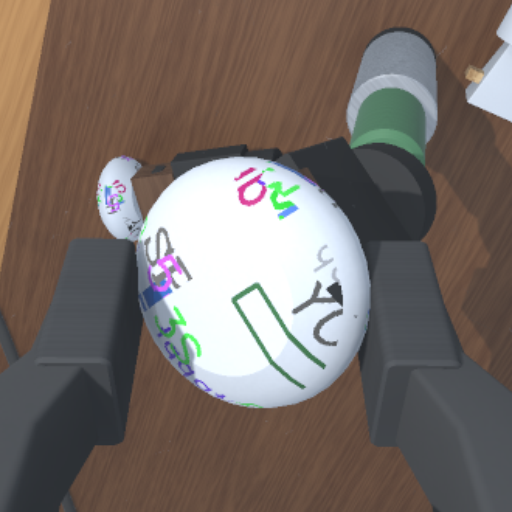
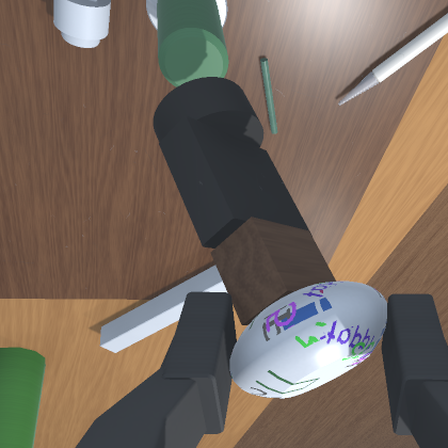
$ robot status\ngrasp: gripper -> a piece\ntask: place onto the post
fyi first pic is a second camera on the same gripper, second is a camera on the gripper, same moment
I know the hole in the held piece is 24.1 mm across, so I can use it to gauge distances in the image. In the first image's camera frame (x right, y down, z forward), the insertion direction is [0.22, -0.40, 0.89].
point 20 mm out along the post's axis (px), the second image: (198, 98)
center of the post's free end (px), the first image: (384, 168)
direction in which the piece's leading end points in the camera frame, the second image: [-0.44, -0.81, 0.39]
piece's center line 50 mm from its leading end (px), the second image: (269, 254)
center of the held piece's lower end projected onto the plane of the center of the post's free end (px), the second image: (196, 71)
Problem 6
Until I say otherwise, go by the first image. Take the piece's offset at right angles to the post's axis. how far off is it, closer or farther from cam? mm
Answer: closer, 2.5 mm
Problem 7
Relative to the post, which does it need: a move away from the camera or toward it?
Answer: away
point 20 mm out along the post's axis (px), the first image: (380, 199)
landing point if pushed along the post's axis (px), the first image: (384, 160)
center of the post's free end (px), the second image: (194, 64)
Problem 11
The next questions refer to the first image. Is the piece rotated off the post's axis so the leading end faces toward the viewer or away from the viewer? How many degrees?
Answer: away, 14°
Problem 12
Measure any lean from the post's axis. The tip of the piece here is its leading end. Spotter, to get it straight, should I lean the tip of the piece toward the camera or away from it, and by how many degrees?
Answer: Toward the camera, 14°
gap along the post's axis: 24.7 mm
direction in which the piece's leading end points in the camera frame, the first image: [0.44, -0.14, 0.89]
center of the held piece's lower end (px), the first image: (379, 199)
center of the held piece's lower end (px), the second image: (201, 114)
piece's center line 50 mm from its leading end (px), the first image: (304, 246)
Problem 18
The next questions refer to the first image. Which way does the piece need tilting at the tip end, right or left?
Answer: Left
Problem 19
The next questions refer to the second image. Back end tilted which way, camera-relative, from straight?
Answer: Away from the camera.
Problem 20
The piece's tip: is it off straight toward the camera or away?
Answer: Toward, by 13°.
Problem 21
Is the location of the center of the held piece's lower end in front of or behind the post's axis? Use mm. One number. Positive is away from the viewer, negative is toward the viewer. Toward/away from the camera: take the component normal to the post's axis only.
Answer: 2.5
